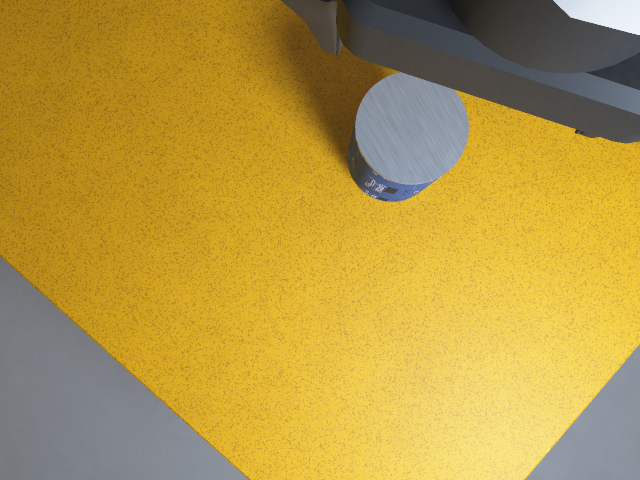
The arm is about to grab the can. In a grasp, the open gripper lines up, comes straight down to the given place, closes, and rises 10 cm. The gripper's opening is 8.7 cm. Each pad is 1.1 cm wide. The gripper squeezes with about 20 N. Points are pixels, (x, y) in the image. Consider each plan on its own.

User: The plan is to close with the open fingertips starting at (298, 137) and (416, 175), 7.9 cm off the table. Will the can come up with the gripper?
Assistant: No.

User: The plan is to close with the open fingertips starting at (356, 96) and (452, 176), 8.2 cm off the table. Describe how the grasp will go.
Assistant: It's held firmly, and lifts cleanly.

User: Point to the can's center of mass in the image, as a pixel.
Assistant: (400, 144)

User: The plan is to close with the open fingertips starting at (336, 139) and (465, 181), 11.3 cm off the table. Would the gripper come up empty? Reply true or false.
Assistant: true

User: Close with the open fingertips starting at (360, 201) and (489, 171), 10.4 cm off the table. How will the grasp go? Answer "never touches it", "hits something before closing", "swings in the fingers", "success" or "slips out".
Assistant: slips out

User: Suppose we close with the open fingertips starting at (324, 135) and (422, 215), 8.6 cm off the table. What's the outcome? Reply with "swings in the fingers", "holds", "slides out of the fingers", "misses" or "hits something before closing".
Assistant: slides out of the fingers

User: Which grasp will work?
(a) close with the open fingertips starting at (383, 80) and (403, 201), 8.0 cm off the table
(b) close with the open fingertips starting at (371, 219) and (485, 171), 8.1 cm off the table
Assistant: (a)
